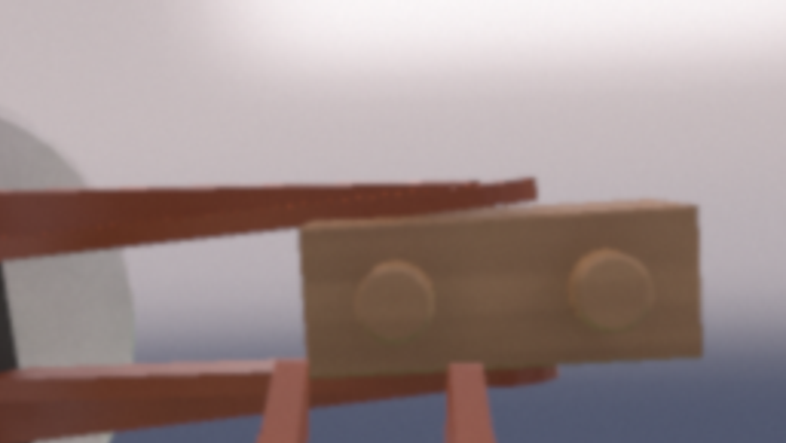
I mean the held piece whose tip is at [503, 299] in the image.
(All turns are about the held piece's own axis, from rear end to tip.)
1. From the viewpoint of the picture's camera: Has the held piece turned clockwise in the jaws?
yes
